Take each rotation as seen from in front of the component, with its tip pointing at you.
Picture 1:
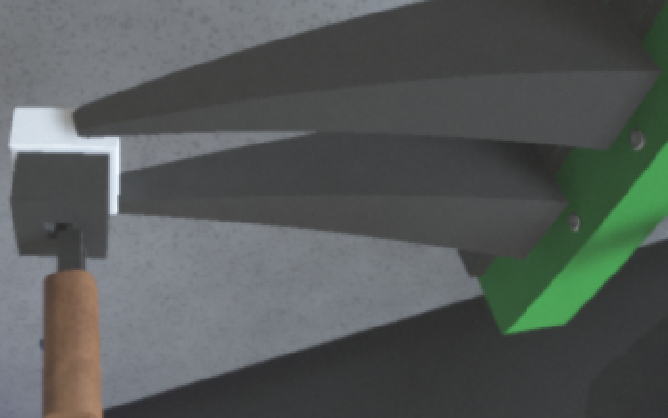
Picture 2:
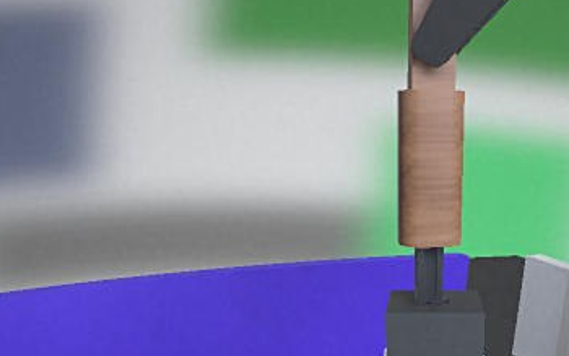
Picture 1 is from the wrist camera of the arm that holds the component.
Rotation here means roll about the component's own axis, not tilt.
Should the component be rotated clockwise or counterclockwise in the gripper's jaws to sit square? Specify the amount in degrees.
counterclockwise, 11°
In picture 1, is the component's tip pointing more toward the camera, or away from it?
away
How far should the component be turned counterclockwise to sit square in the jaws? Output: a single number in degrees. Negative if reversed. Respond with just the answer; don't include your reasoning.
11
